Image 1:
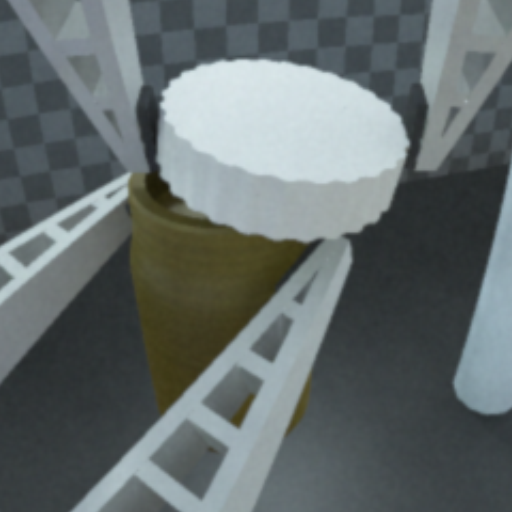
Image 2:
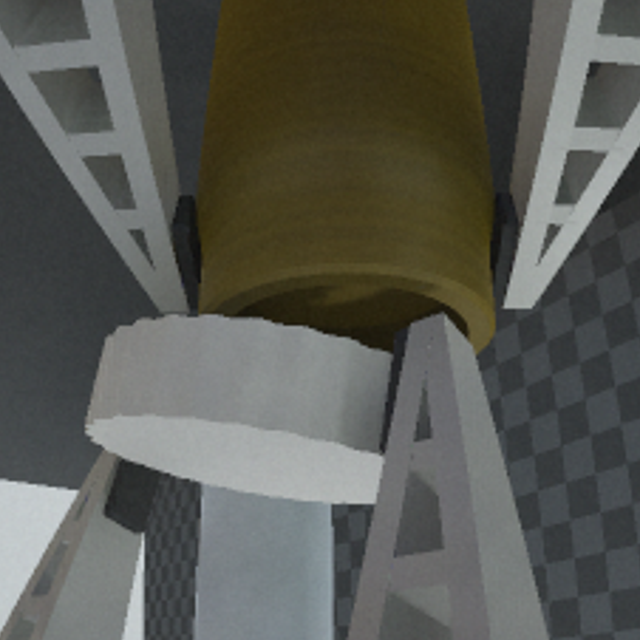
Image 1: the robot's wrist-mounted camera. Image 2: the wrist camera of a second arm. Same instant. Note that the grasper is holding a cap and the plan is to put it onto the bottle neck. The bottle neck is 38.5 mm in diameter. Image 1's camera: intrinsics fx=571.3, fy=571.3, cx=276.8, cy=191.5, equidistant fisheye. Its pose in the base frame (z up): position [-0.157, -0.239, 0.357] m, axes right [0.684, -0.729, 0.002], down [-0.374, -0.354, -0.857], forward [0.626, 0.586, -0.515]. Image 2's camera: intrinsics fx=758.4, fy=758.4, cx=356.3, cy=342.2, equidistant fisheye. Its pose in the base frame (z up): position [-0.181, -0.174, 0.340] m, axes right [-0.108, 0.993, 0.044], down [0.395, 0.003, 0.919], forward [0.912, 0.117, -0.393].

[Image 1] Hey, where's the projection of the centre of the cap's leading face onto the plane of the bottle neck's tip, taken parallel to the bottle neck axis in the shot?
(276, 181)
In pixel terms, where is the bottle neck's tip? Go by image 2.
(346, 341)
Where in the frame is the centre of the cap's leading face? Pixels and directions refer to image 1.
(277, 162)
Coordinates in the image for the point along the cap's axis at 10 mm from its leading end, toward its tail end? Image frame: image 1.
(286, 117)
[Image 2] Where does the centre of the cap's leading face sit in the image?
(272, 384)
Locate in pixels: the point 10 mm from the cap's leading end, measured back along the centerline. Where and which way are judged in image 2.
(260, 457)
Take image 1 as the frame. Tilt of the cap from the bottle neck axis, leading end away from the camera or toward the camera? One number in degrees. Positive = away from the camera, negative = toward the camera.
4
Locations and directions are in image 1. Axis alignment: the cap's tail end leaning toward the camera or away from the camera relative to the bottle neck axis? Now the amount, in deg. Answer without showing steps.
toward, 4°
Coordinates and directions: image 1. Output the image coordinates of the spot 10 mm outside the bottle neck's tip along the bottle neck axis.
(222, 128)
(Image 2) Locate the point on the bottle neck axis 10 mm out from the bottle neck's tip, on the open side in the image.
(347, 415)
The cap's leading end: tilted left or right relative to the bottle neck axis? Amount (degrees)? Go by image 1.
left, 8°
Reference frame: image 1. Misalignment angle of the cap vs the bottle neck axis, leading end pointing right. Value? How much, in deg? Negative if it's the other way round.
-8
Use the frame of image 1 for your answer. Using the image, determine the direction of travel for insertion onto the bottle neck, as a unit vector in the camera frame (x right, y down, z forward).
[-0.02, 0.85, 0.53]
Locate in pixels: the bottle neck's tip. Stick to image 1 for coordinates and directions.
(223, 174)
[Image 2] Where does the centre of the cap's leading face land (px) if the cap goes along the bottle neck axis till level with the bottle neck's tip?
(273, 355)
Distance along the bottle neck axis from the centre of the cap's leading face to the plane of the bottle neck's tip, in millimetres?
4.1 mm
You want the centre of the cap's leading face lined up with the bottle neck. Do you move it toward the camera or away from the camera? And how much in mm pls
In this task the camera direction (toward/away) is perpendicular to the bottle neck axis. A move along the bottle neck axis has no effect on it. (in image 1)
away, 2.8 mm
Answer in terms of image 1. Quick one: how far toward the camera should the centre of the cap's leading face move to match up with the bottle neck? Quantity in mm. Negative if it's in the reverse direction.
-2.8
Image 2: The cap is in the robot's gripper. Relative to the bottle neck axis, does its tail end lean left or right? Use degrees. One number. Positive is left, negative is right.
8
